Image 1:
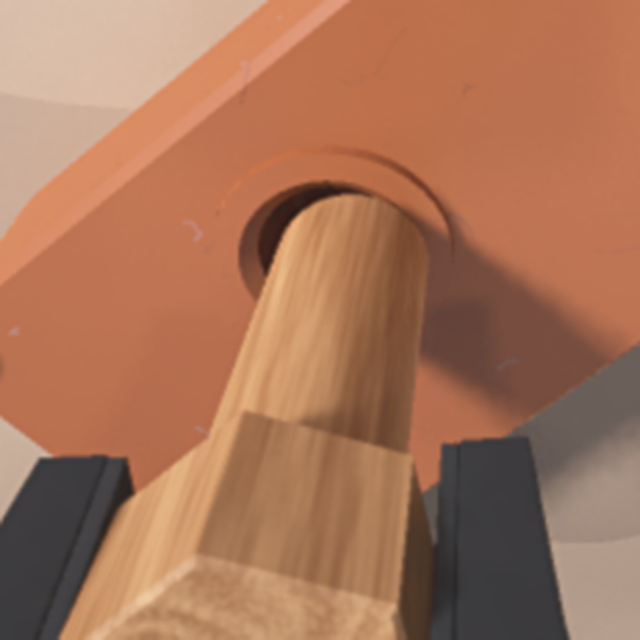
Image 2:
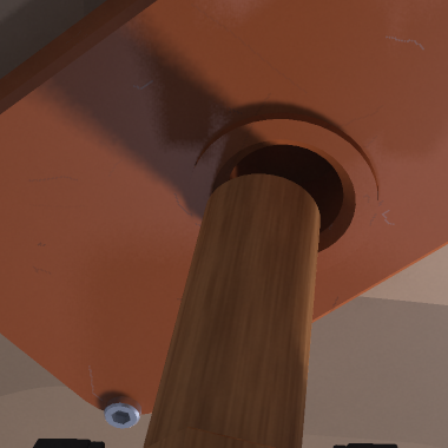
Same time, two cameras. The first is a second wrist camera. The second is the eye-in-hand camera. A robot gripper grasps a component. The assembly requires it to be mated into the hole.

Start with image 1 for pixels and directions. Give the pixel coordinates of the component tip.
[353, 263]
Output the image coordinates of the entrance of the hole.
[331, 260]
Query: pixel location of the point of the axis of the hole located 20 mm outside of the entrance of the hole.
[307, 373]
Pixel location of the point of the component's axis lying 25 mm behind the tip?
[323, 391]
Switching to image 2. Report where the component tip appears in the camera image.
[262, 218]
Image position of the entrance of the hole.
[284, 201]
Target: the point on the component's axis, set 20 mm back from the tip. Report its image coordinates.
[246, 317]
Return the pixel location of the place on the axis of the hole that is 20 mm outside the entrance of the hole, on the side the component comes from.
[271, 284]
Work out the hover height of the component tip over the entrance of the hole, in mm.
2.8
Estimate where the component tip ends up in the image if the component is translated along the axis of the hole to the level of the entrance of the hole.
[264, 208]
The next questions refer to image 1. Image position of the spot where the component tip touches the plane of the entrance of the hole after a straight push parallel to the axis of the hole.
[356, 249]
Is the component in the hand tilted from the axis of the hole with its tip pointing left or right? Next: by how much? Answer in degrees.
1° right
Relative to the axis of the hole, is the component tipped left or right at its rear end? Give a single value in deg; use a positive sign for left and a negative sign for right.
1
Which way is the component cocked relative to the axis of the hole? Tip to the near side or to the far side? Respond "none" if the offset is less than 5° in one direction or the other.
Far side
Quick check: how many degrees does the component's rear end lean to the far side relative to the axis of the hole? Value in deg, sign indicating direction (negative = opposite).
-6
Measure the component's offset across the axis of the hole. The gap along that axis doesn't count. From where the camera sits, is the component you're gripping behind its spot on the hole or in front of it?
In front
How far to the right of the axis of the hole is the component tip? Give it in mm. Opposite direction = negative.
2.6
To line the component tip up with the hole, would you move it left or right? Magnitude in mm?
2.6 mm left
